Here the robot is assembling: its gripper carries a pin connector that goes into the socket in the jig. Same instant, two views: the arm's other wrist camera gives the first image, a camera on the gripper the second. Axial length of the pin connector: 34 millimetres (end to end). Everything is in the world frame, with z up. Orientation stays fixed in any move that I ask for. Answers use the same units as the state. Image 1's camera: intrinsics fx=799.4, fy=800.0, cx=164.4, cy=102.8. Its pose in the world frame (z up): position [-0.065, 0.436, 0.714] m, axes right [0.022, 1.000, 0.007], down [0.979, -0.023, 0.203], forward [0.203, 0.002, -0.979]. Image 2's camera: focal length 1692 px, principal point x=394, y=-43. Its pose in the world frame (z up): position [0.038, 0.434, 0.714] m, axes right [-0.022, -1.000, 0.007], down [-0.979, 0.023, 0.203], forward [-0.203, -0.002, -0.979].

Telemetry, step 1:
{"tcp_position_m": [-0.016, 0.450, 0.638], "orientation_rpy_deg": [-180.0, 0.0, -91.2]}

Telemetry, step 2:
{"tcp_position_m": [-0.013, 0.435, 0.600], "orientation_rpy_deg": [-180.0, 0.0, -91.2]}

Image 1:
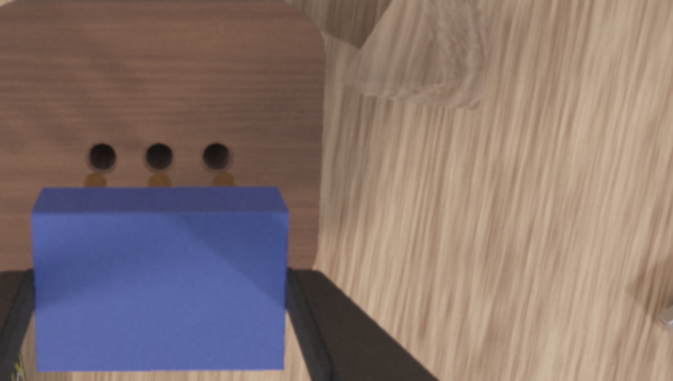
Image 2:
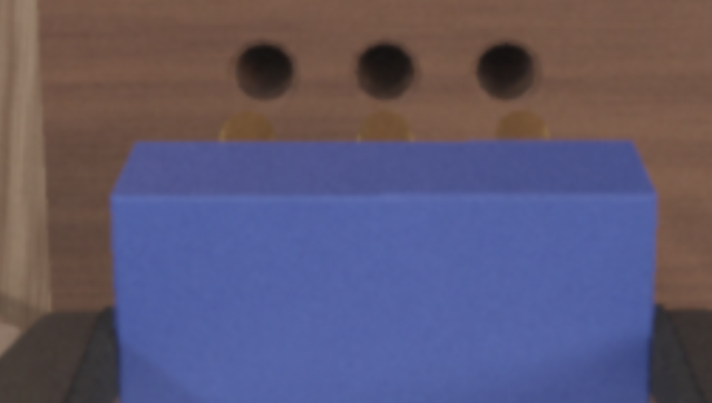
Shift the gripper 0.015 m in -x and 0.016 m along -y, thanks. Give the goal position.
[-0.028, 0.419, 0.600]

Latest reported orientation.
[-180.0, 0.0, -91.2]

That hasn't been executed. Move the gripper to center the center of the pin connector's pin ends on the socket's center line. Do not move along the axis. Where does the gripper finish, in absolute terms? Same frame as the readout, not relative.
[-0.013, 0.435, 0.600]
